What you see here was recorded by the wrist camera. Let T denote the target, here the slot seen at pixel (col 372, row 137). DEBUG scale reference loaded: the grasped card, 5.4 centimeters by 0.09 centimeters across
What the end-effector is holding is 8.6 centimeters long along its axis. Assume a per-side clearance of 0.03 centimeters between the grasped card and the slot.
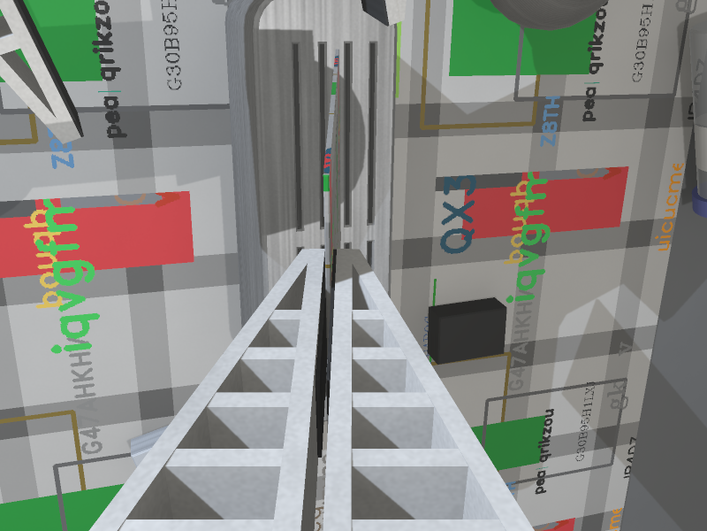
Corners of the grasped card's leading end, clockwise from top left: (335, 54), (339, 54), (340, 233), (337, 233)
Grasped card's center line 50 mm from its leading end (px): (334, 230)
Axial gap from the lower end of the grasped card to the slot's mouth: 19 mm
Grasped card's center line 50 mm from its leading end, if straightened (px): (402, 195)
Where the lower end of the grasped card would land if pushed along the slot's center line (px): (321, 137)
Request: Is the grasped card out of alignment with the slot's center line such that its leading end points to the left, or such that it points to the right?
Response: Right
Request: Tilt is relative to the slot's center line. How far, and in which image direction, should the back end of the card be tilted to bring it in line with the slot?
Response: 17° to the right
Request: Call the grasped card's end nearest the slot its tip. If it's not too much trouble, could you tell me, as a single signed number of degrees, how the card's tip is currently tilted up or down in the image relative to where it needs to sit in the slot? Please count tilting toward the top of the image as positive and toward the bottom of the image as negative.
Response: +8°
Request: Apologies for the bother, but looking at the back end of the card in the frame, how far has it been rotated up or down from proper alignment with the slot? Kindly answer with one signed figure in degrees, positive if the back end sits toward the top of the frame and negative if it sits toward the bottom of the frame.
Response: -8°
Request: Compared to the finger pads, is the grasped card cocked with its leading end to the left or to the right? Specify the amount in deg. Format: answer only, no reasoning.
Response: 0°
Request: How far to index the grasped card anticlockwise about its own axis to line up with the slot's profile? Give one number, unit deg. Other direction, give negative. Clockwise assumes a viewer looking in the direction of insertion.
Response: -2
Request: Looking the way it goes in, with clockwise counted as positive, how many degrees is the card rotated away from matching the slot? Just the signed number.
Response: -2
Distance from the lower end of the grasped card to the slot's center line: 16 mm
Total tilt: 19°
